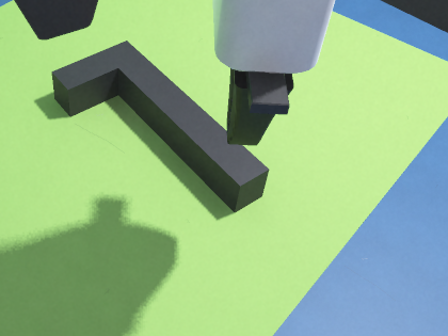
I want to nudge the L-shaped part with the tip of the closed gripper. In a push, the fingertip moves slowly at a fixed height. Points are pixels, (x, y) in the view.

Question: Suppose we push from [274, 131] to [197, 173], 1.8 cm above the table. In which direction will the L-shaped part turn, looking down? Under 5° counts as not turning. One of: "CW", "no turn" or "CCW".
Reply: CW
